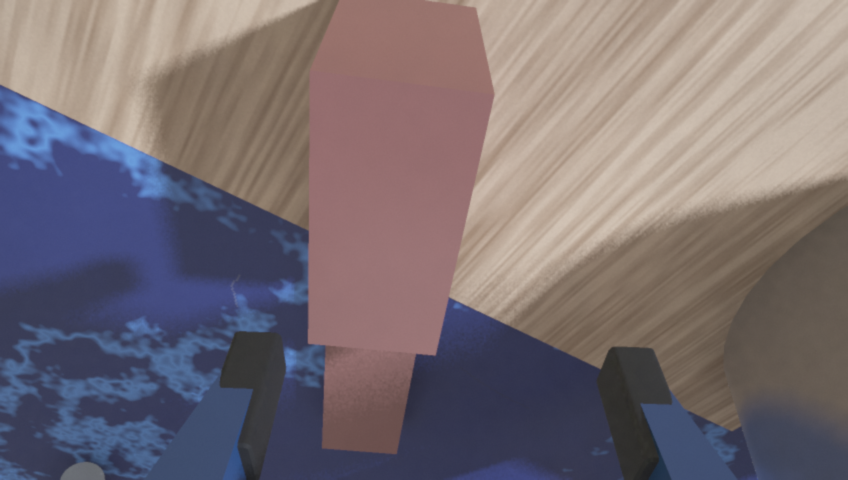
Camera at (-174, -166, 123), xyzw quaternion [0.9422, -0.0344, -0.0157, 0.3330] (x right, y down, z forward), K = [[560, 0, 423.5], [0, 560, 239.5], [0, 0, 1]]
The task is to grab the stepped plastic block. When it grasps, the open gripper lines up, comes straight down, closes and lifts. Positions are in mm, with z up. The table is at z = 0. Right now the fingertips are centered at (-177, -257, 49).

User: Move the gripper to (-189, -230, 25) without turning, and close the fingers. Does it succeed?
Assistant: Yes.

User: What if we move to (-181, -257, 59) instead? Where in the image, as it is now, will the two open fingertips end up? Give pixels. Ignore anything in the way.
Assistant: (252, 393) and (592, 406)

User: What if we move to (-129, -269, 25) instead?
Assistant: (510, 301) and (770, 312)
